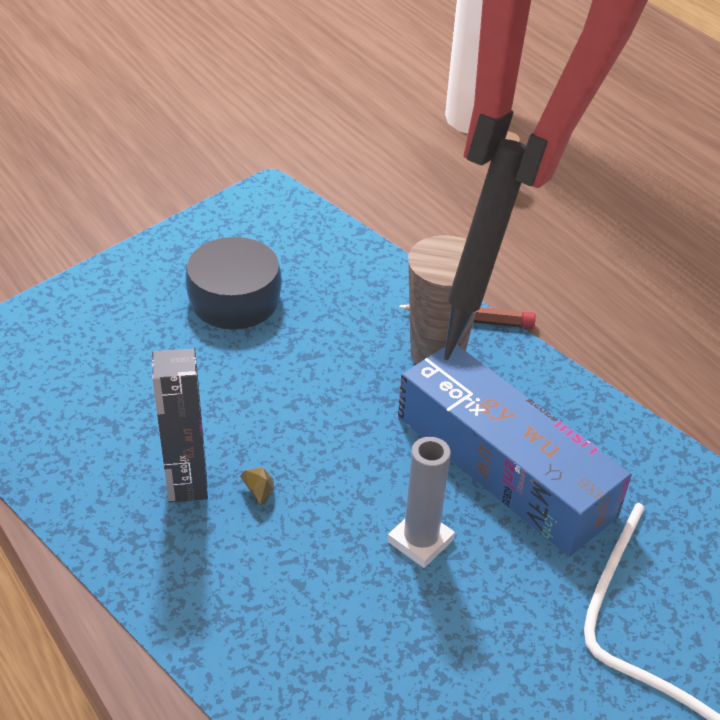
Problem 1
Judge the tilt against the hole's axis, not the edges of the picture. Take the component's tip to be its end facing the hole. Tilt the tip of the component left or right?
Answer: Right
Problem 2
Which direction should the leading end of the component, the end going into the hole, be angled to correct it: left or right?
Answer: right
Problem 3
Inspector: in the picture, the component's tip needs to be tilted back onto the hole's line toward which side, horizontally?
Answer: Right
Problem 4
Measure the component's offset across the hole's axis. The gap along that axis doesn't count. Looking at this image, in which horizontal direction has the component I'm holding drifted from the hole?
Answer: To the right.
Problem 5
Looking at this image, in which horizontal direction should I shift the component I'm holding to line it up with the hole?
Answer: To the left.
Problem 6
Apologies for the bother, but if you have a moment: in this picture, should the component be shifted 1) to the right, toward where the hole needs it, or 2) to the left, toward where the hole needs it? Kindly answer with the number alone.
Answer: 2
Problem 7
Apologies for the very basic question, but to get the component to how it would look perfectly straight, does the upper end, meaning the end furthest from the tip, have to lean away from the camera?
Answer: No
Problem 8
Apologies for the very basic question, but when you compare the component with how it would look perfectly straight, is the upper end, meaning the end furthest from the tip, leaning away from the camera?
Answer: Yes
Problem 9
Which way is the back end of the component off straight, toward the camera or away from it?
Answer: Away from the camera, by 14°.
